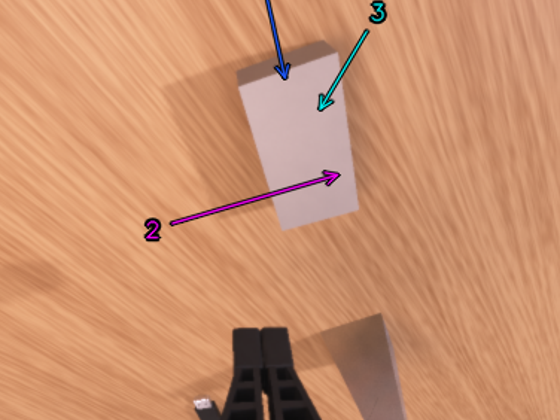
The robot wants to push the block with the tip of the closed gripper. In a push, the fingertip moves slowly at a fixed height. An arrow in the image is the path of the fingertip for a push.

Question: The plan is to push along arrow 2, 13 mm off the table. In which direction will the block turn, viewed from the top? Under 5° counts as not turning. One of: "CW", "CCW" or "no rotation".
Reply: CCW
